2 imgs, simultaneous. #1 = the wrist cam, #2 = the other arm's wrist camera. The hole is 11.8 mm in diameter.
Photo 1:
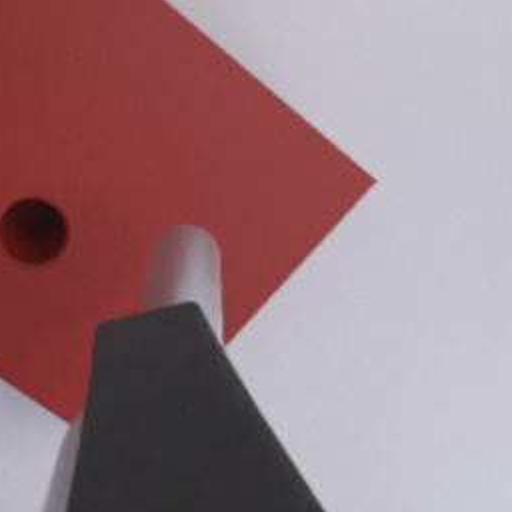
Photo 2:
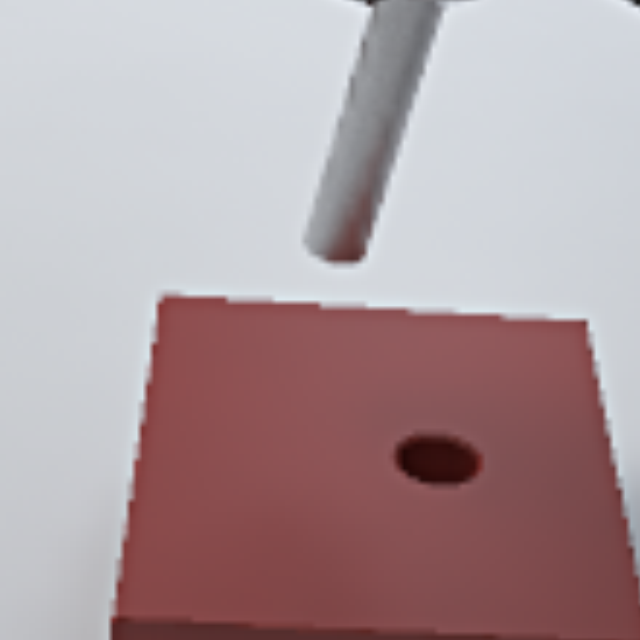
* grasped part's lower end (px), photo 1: (185, 257)
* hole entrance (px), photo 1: (31, 233)
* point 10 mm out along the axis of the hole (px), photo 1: (28, 250)
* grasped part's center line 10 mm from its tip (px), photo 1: (182, 288)
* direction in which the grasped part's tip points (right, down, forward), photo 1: [0.15, -0.41, 0.90]
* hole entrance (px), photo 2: (438, 458)
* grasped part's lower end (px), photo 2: (334, 245)
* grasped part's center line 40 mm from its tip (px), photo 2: (407, 7)
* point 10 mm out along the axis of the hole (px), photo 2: (445, 401)
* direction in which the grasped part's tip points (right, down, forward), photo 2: [-0.28, 0.82, 0.50]
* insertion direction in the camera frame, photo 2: [-0.11, 0.88, 0.46]
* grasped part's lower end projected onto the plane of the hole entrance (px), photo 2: (321, 391)
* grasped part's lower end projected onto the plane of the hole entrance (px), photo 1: (164, 210)
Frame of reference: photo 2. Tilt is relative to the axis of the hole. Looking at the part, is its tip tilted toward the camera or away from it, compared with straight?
away
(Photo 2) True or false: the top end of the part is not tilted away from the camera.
True
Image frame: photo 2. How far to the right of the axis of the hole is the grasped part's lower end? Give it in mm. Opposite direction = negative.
-18.1
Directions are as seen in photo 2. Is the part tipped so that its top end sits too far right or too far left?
right
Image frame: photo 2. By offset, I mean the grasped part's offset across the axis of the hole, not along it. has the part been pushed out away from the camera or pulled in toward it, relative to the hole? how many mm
pushed out away from the camera, 14.1 mm
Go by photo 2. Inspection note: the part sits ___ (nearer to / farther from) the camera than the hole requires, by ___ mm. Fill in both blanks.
Farther from, 14.1 mm
